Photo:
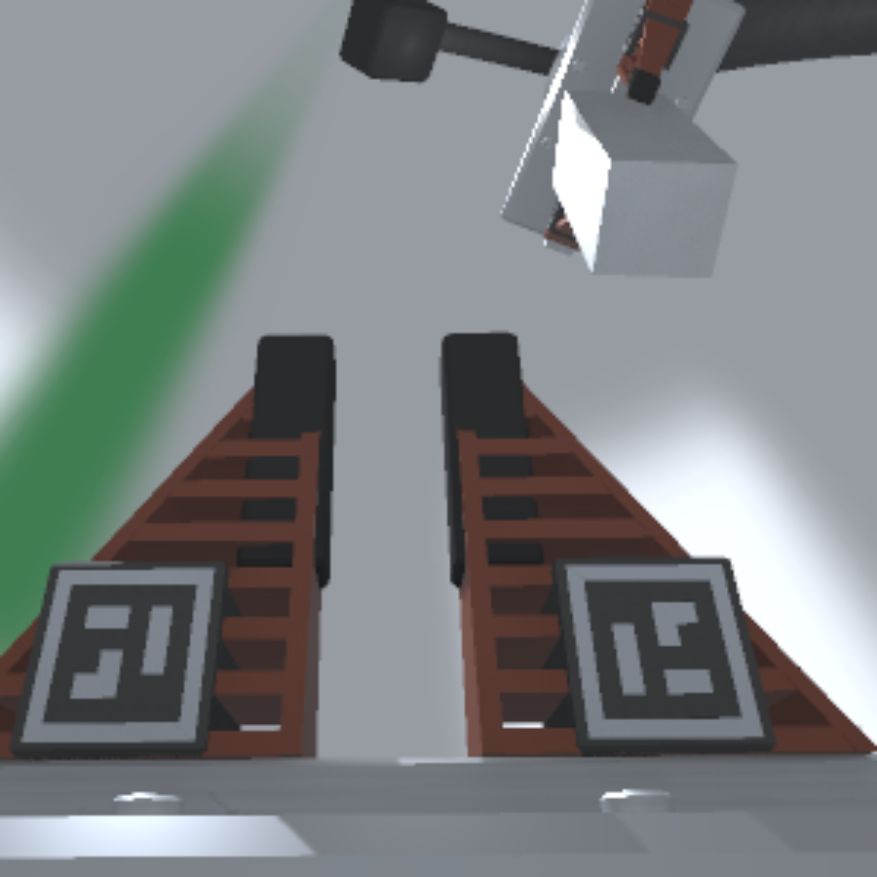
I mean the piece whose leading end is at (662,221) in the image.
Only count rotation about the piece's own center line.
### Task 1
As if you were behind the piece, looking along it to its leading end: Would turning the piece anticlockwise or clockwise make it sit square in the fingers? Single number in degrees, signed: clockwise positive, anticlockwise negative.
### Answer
-16
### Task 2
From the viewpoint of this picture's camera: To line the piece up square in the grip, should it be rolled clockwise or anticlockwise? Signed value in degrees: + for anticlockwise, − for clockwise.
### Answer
-16
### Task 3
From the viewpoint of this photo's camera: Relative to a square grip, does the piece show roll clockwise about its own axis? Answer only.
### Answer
no
